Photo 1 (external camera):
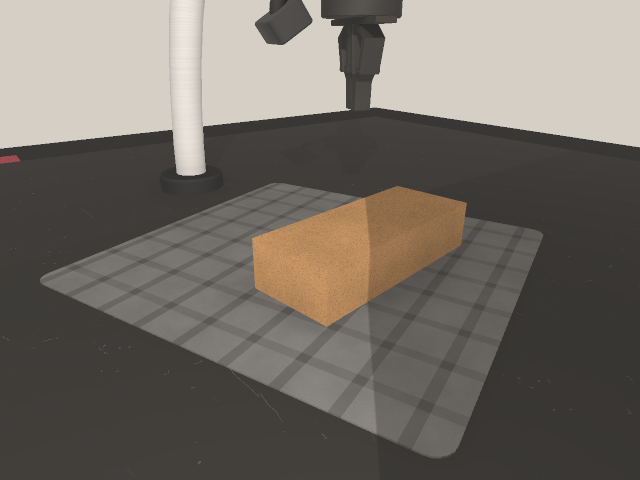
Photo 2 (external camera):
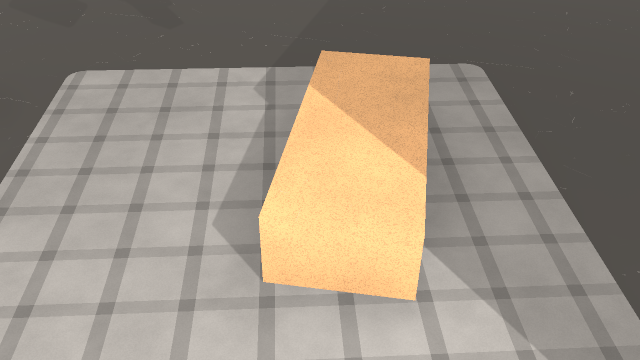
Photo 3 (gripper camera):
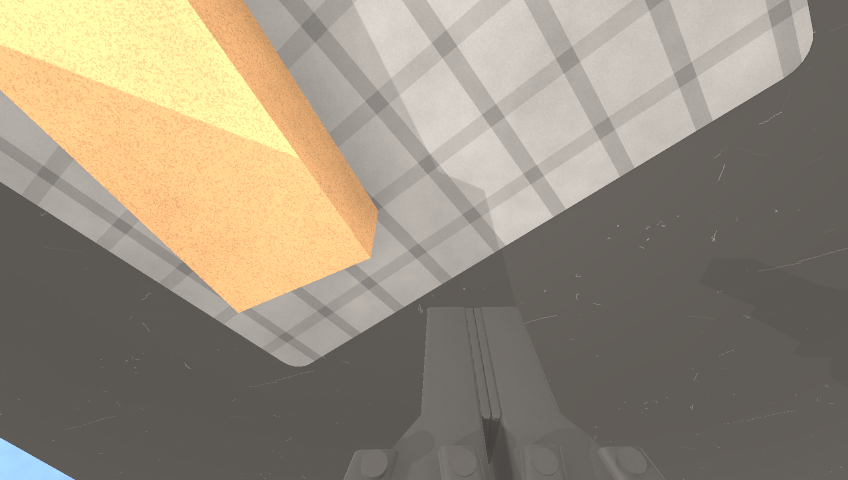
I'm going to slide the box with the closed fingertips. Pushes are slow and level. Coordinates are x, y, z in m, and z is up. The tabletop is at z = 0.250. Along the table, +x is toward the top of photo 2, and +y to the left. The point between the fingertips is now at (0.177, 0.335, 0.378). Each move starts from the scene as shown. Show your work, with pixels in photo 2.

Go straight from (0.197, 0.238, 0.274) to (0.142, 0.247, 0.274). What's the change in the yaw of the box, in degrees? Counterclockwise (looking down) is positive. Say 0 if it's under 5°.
Center of mass: (359, 152)
Path: (375, 70) to (369, 101)
The line of the push goes through the center of mass.
That leaves almost no lever to turn it.
Answer: 0

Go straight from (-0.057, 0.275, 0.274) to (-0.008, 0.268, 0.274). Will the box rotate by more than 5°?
Center of mass: (359, 152)
Path: (338, 298) to (349, 233)
Looking along the push, its line passes 0.002 m right of the center of mass.
That leaves almost no lever to turn it.
Answer: No.
